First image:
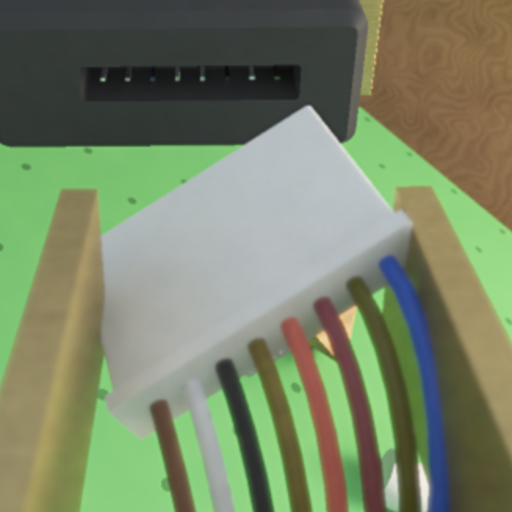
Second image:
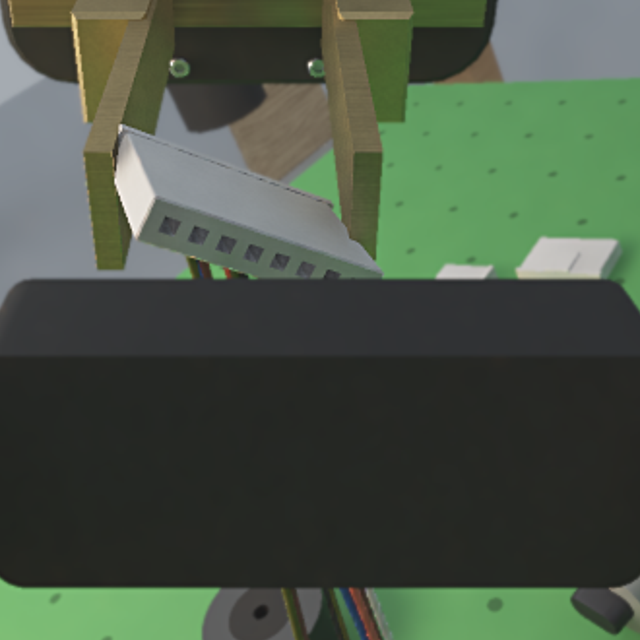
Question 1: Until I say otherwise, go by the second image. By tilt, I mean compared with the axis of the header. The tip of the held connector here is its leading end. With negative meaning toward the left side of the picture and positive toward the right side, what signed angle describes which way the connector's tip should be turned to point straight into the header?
-17°
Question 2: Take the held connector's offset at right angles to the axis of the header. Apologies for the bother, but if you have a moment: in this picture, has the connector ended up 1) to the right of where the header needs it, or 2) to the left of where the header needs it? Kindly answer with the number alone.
2
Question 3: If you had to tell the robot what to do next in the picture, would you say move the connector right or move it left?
I'd say move it right.
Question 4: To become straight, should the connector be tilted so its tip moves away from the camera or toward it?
It should be tilted so its tip moves toward the camera.
